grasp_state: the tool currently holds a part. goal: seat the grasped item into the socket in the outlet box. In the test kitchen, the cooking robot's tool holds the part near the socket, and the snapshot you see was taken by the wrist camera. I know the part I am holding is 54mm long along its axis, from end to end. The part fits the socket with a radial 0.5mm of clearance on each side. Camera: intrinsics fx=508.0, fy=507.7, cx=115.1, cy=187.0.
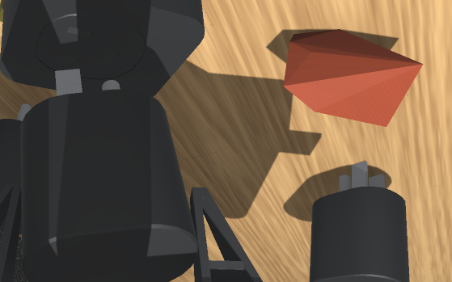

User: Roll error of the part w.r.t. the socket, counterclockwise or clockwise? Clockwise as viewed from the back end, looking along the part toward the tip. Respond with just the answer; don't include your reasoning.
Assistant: Counterclockwise
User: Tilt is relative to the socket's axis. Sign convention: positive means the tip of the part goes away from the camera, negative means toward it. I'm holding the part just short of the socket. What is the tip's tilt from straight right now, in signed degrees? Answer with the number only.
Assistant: 15
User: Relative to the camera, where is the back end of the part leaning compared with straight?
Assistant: Toward the camera
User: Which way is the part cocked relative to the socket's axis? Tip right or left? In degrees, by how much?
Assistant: Left, 5°
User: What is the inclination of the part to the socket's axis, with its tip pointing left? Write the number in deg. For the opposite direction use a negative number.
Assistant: 5
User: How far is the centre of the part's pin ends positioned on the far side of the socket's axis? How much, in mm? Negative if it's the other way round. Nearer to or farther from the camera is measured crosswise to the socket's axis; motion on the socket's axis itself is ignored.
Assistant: -4.5
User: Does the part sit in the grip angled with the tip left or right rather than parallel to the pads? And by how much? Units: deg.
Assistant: Left, 8°
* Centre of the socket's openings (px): (90, 49)
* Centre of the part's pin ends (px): (88, 87)
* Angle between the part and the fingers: 8°
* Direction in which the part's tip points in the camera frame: [-0.12, -0.80, 0.59]
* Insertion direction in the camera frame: [-0.03, -0.93, 0.37]
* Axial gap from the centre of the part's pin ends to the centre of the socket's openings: 15.6 mm
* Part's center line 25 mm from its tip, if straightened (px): (89, 173)
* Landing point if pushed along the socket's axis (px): (88, 39)
